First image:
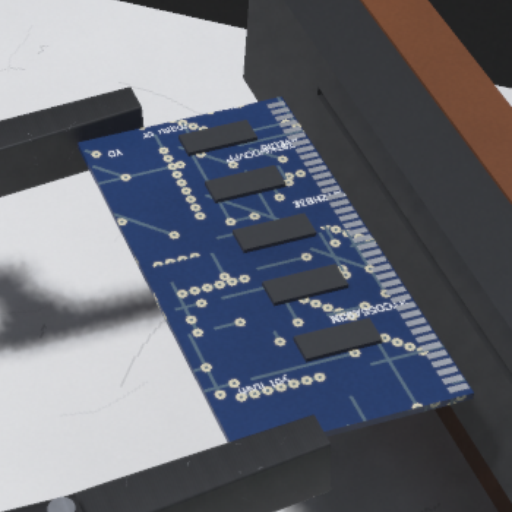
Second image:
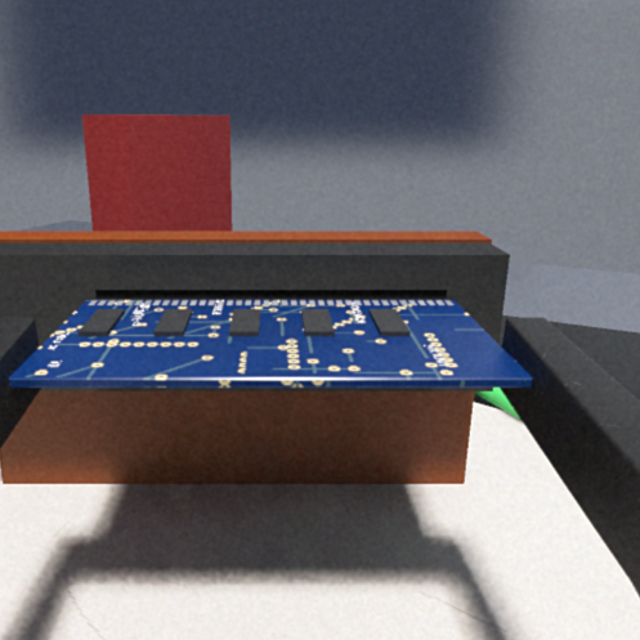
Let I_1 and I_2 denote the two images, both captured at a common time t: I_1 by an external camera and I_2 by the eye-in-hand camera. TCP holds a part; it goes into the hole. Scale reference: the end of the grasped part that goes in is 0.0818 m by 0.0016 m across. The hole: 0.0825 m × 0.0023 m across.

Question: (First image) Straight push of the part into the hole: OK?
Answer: Yes. It's lined up and straight, so guide it straight in.
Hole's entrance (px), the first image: (409, 226)
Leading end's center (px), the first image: (370, 235)
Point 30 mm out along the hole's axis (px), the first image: (259, 262)
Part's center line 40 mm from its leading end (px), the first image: (168, 283)
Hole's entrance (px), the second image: (271, 294)
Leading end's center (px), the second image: (270, 303)
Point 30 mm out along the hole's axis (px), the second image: (271, 337)
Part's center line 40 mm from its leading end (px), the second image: (270, 374)
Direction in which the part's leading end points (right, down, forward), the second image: [0.00, -0.32, 0.95]
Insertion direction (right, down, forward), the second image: [0.00, -0.32, 0.95]
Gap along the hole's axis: 7.9 mm
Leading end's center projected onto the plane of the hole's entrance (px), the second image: (270, 293)
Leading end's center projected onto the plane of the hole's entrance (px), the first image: (408, 225)
